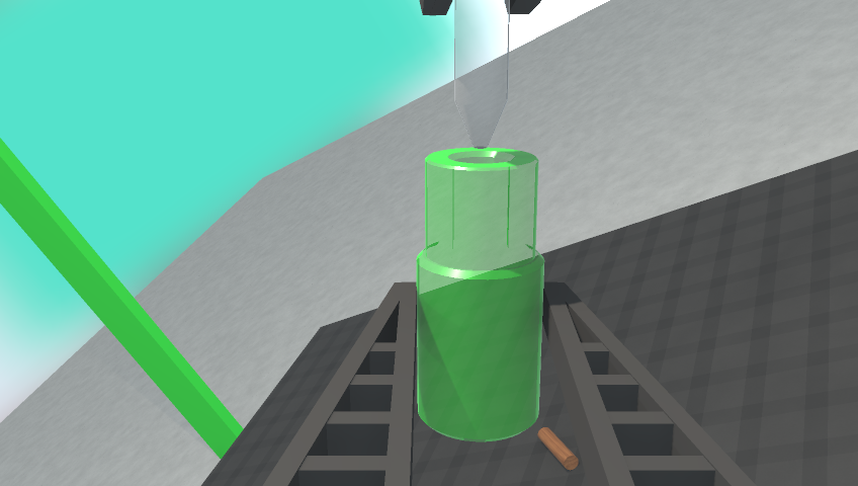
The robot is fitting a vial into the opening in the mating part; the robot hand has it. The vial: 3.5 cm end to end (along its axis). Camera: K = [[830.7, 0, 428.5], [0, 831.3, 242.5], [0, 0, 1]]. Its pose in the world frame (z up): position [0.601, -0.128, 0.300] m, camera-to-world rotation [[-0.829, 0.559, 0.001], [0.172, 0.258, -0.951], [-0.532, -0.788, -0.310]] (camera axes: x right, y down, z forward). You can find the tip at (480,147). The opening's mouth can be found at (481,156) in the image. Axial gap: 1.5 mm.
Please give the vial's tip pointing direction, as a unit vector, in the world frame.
[0.53, -0.02, -0.85]

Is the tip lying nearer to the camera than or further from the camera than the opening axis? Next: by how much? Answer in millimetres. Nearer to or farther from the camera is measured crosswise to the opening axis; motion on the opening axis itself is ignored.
0.1 mm further

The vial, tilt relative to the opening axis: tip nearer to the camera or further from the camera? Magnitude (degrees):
0°

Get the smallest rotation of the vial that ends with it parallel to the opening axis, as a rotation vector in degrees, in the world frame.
[0, 0, 0]

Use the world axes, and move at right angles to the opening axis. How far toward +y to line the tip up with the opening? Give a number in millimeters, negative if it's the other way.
0.1

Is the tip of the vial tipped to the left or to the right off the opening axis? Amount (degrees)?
0°
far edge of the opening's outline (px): (481,151)
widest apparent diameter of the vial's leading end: 13 px
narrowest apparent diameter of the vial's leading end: 2 px
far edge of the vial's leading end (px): (480,146)
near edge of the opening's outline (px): (481,162)
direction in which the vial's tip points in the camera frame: [0.00, 0.96, 0.29]
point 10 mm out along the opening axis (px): (482,94)
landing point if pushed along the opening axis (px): (480,156)
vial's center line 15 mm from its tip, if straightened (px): (481,51)
